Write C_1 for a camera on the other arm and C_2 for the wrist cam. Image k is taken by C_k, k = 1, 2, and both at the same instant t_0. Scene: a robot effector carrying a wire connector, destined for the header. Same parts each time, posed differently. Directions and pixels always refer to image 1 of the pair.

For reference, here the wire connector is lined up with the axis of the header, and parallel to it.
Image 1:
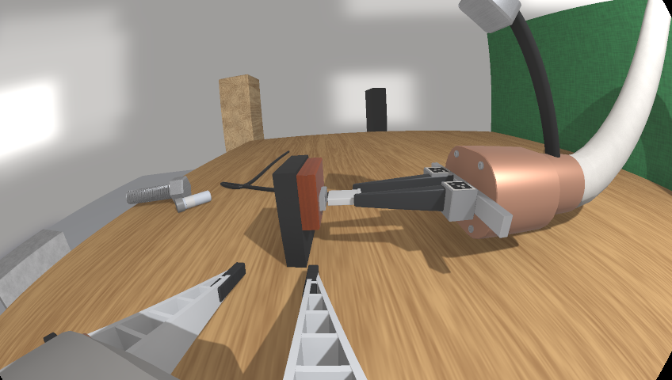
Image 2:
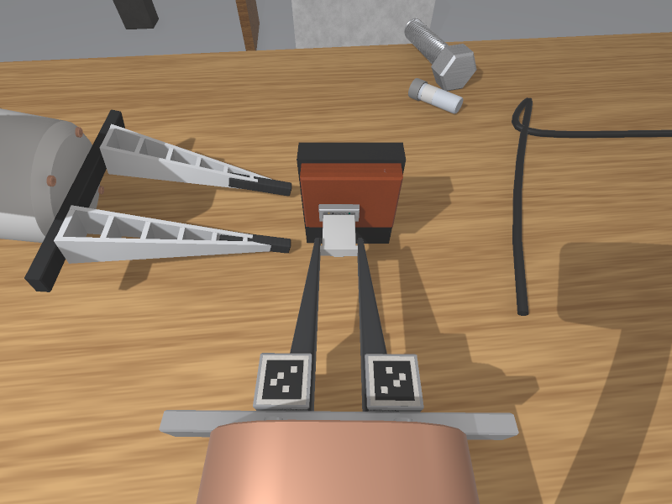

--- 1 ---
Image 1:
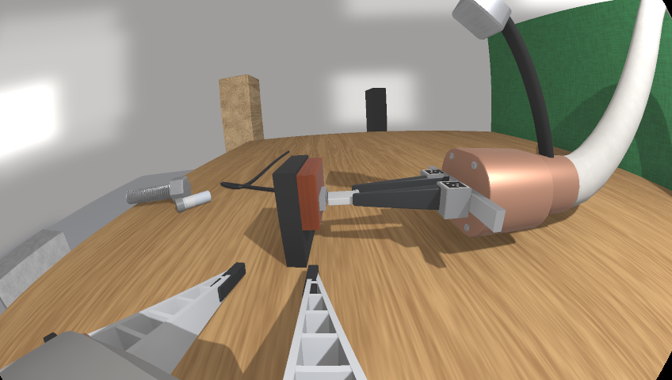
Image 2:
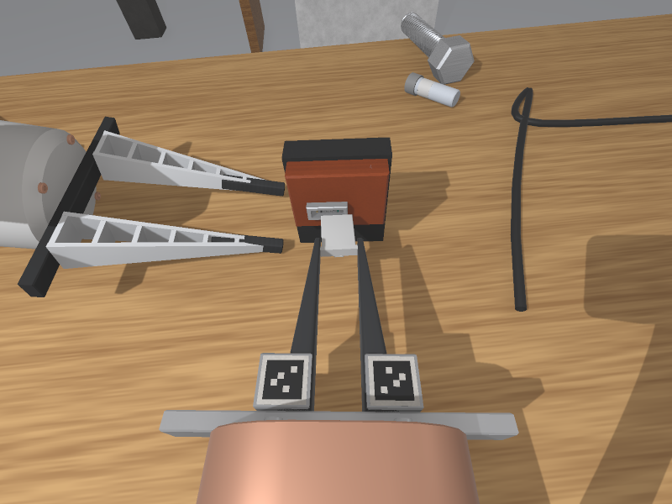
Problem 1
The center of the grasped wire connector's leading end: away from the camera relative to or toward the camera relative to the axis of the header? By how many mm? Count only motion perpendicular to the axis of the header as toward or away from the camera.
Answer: 4.7 mm away
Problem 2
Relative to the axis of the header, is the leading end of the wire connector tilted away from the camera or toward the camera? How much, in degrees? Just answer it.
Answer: 4 deg toward
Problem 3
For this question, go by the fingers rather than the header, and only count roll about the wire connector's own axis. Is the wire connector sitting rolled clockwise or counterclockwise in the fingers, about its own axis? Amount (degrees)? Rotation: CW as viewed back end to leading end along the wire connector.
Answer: 0 deg
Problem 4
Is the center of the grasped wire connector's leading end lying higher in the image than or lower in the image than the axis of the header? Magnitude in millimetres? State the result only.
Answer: 0.4 mm lower
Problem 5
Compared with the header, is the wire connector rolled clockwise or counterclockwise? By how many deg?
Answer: 3 deg clockwise
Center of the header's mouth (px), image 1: (326, 197)

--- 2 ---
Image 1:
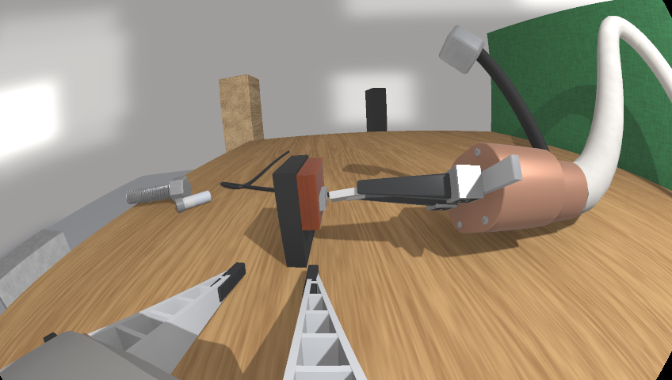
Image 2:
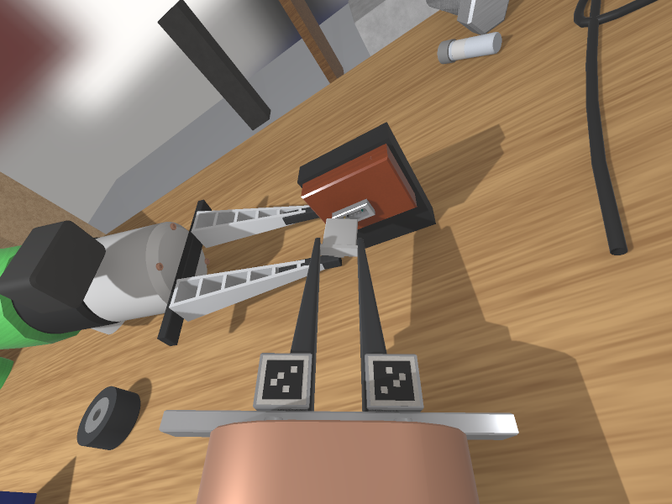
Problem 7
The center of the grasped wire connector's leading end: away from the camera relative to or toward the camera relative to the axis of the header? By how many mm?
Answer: 5.3 mm toward
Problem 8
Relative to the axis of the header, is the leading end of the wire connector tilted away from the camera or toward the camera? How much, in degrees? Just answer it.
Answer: 2 deg away
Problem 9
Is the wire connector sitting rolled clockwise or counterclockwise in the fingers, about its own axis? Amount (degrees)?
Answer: 2 deg counterclockwise
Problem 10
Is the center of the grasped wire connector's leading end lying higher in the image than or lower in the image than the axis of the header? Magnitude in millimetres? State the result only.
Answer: 0.4 mm higher
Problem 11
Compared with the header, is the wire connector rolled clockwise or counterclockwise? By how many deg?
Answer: 30 deg clockwise
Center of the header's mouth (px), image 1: (326, 197)

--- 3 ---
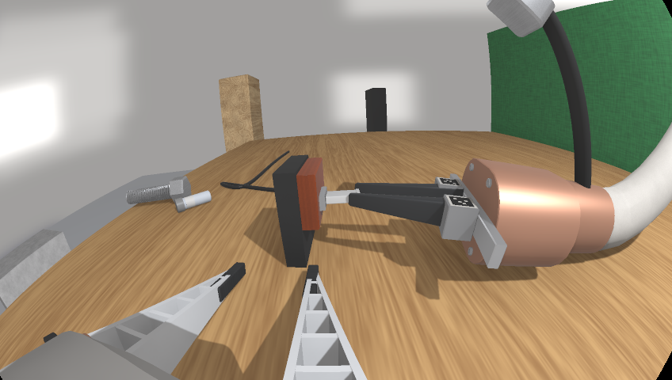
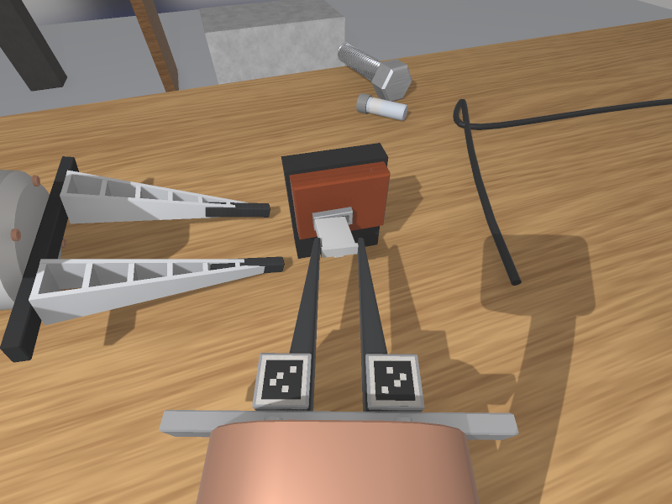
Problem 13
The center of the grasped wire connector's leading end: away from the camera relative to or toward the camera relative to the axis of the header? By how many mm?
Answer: 2.2 mm toward
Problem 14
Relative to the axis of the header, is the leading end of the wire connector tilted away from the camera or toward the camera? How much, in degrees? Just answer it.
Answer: 0 deg
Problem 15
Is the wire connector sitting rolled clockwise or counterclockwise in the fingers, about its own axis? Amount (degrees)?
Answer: 6 deg clockwise
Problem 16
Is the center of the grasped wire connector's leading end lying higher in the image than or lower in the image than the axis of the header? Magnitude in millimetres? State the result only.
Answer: 0.3 mm higher
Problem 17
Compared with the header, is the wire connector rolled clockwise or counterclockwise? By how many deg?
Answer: 7 deg clockwise
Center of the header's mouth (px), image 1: (326, 197)

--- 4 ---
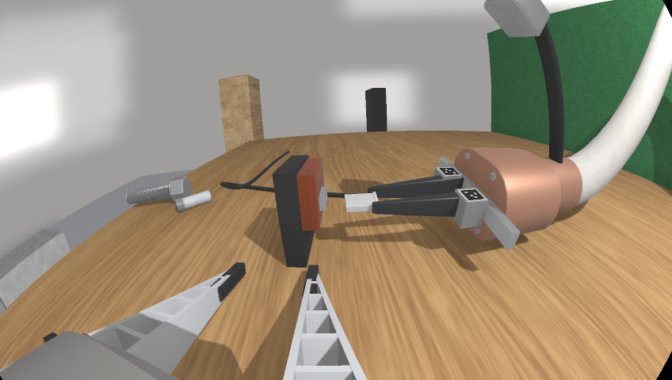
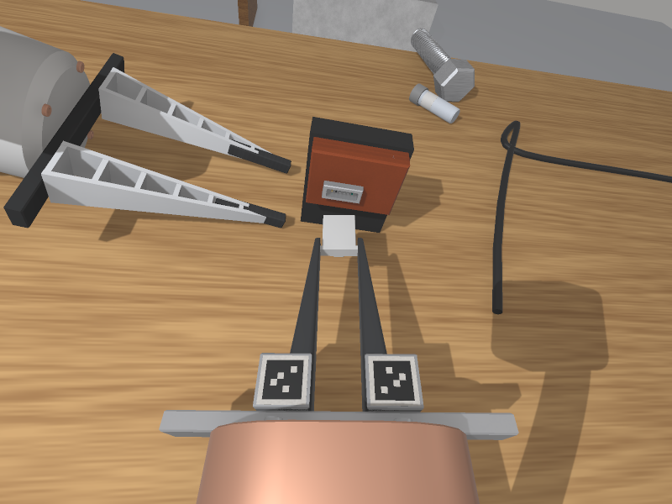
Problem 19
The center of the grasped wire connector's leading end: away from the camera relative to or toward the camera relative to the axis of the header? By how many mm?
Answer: 1.3 mm away
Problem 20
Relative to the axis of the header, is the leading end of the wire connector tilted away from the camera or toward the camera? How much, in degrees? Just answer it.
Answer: 3 deg toward
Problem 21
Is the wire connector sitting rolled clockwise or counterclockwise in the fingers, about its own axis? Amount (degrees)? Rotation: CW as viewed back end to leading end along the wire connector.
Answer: 0 deg
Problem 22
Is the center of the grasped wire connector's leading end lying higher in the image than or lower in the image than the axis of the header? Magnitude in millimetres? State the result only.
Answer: 3.7 mm lower
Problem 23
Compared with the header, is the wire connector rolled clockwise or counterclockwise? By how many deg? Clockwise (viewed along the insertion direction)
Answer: 9 deg counterclockwise
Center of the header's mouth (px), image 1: (326, 197)
